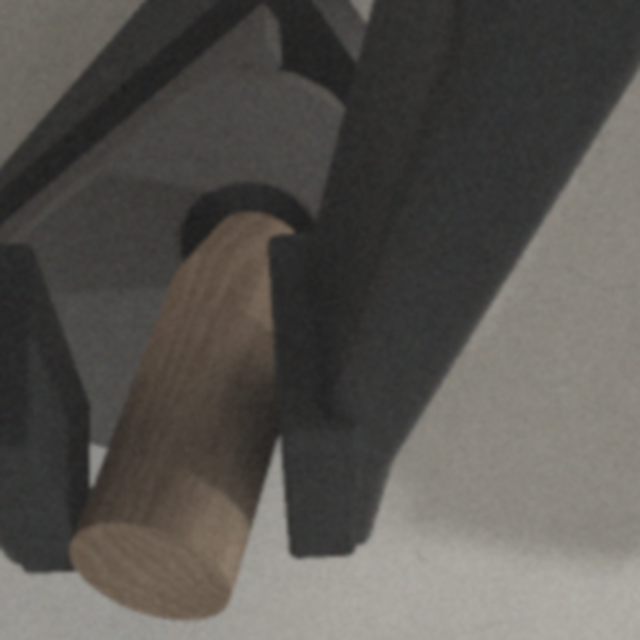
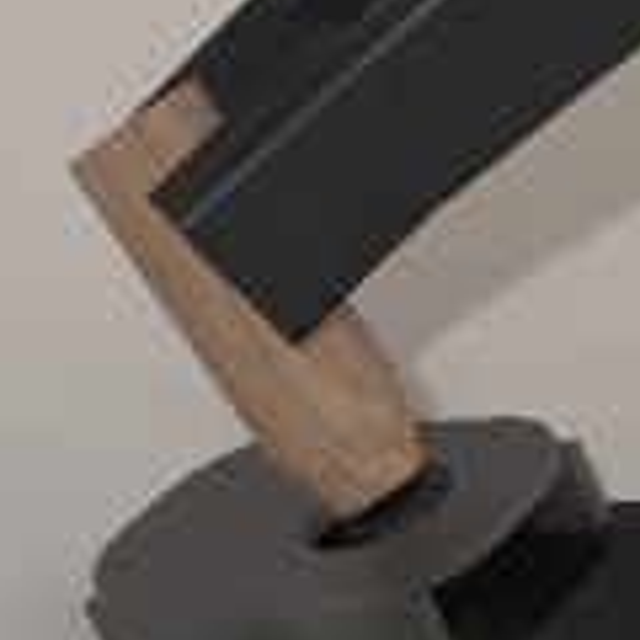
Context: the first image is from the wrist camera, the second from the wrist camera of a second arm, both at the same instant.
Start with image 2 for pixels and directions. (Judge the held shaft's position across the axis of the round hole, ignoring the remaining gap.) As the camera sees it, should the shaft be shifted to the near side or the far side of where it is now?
the far side

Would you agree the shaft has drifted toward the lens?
Yes

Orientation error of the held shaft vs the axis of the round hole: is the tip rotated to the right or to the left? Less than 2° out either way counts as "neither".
Right

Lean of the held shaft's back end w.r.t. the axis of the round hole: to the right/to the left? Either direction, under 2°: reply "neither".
Left

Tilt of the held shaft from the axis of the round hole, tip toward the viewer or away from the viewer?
Toward

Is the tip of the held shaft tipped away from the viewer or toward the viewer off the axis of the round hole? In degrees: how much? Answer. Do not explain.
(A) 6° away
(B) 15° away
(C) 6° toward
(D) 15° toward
D

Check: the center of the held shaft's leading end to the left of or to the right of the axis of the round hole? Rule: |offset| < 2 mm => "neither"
neither

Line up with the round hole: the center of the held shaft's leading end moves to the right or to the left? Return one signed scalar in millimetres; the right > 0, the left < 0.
-1.5

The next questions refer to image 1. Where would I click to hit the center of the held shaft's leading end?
(260, 252)

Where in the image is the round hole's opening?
(250, 252)

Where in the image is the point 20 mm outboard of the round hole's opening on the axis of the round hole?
(254, 341)

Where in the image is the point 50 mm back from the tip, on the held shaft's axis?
(161, 543)

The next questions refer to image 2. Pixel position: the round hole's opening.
(376, 505)

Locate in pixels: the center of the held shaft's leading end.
(382, 488)

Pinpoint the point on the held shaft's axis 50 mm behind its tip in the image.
(153, 153)

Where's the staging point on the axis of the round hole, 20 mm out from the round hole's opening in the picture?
(314, 367)

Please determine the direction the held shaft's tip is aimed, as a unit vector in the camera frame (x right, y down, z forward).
[0.56, 0.82, 0.11]

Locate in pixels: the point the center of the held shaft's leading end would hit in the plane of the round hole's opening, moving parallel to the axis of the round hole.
(388, 503)

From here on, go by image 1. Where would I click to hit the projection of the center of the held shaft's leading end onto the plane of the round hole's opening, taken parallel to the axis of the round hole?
(260, 243)
